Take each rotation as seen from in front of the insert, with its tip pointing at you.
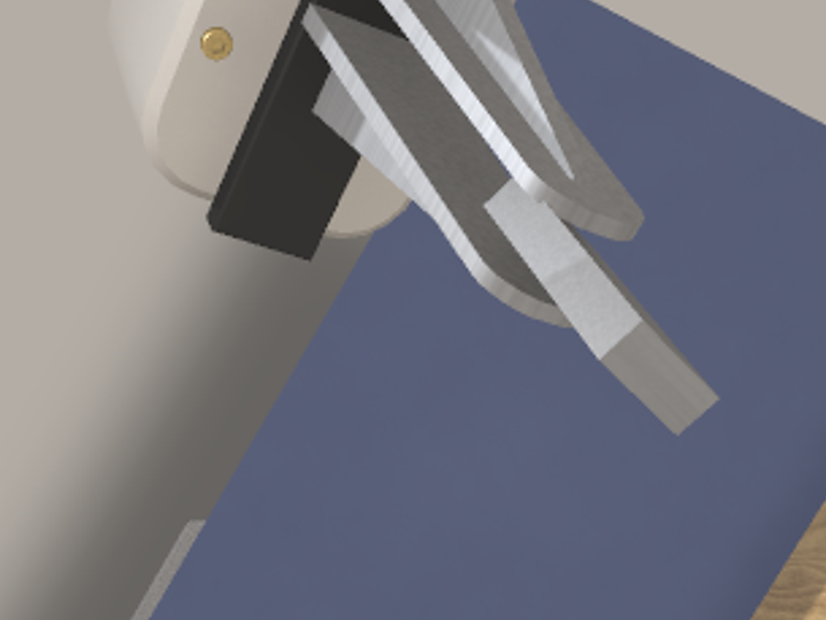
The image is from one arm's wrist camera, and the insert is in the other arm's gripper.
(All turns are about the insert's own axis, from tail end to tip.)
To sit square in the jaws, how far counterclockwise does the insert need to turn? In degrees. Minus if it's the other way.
22
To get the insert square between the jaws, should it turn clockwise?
no
